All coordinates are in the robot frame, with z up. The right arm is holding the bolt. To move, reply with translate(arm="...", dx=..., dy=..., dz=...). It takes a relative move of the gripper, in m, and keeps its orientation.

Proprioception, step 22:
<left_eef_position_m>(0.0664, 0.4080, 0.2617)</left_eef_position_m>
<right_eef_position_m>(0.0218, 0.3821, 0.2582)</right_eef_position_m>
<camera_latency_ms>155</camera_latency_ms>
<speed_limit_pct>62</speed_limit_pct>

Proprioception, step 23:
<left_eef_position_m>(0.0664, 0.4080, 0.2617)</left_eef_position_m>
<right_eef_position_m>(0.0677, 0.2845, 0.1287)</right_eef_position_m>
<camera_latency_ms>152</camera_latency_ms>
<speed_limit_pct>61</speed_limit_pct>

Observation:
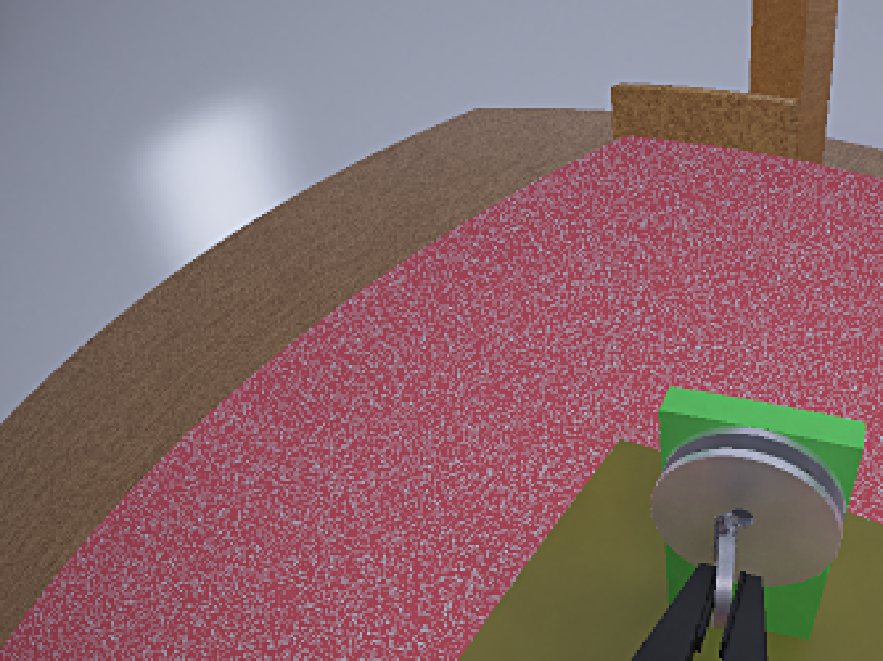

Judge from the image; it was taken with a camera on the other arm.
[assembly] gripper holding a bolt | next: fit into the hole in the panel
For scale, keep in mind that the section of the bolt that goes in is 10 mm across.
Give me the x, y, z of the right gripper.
(0.0677, 0.2845, 0.1287)
